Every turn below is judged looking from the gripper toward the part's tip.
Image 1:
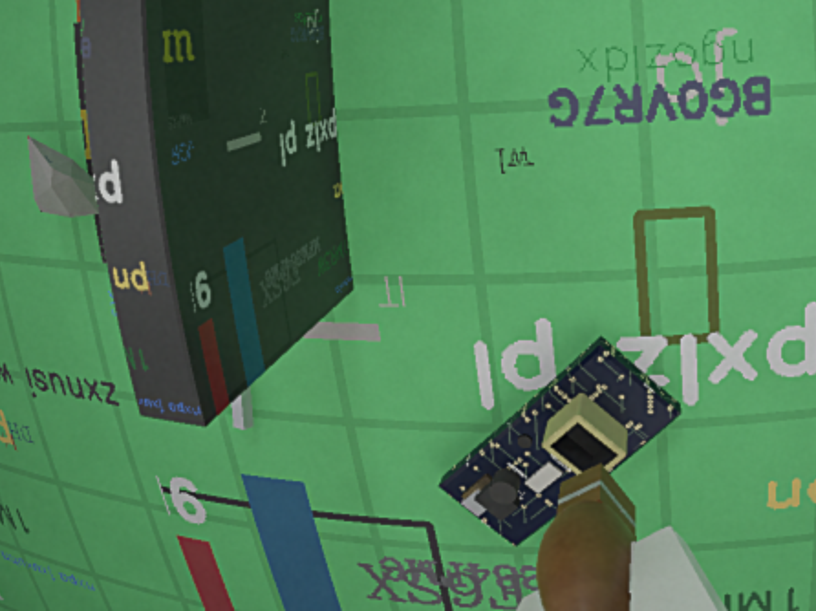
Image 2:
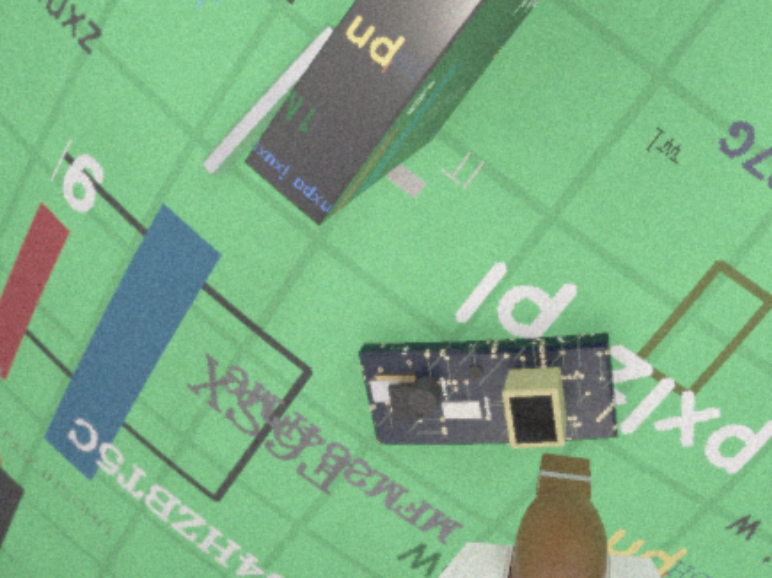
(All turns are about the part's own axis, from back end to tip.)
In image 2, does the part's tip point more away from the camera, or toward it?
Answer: Away
